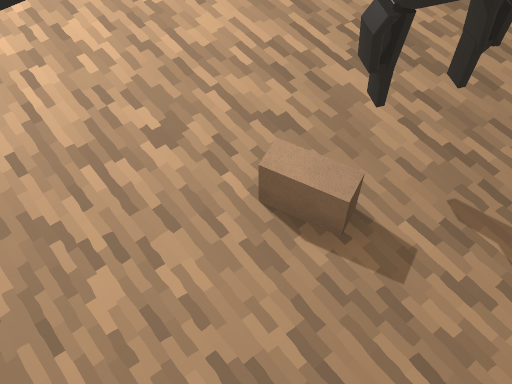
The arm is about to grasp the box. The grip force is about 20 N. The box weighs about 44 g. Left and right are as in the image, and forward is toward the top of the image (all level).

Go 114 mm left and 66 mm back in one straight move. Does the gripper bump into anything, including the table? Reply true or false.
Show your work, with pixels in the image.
Path of the gripper's tip: (416, 88) to (292, 145)
Height above the table: 87 mm to 87 mm
Nothing is in the way.
Answer: false
